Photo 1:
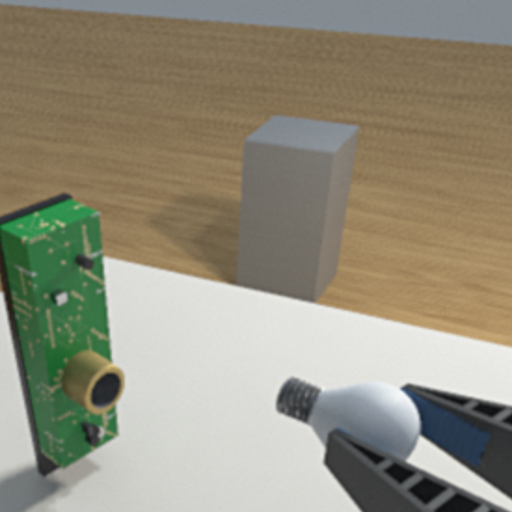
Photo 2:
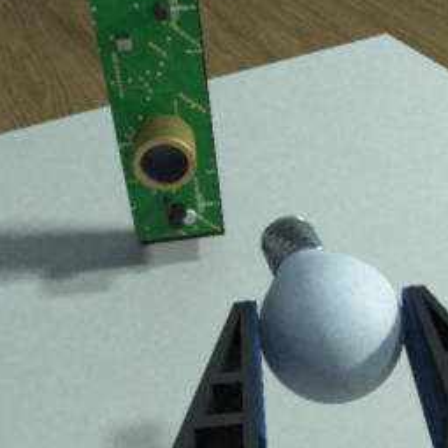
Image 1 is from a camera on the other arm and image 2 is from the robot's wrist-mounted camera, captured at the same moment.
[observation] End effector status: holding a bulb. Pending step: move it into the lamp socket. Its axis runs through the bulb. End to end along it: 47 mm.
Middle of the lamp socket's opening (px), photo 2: (164, 165)
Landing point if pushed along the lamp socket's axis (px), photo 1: (163, 328)
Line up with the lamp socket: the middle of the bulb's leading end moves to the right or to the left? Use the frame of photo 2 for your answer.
Left
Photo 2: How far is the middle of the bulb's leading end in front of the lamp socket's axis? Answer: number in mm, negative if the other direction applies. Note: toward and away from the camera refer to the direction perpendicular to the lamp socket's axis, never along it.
+14
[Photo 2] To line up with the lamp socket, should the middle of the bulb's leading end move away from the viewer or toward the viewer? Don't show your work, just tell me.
Away
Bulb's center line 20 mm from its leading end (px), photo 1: (336, 415)
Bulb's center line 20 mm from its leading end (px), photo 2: (312, 290)
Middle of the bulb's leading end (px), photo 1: (284, 394)
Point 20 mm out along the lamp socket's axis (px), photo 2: (165, 200)
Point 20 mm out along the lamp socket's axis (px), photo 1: (140, 413)
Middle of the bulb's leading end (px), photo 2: (286, 237)
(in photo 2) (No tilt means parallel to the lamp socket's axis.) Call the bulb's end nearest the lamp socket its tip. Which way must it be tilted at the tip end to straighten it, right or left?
right
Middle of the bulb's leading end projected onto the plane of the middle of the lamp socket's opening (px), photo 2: (257, 117)
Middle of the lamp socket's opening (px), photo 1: (105, 390)
